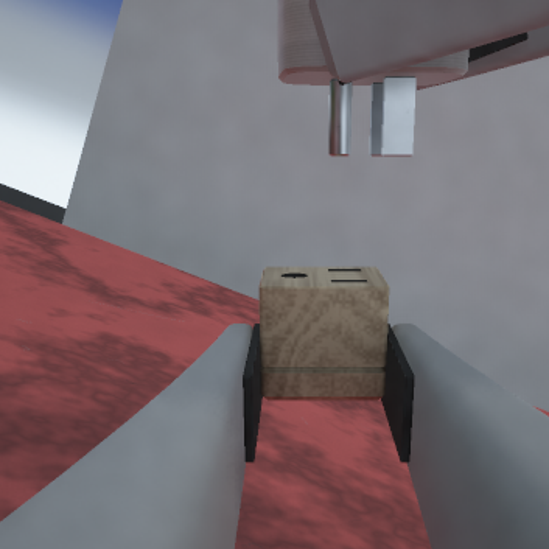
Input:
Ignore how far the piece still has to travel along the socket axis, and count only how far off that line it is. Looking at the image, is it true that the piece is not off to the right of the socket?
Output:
No
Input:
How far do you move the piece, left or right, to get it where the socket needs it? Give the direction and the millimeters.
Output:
8.8 mm left
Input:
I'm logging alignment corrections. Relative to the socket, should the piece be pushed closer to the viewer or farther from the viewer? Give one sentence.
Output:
It should be pushed closer to the viewer.
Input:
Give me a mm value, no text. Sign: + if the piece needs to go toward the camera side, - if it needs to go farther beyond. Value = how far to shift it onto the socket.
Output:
12.6
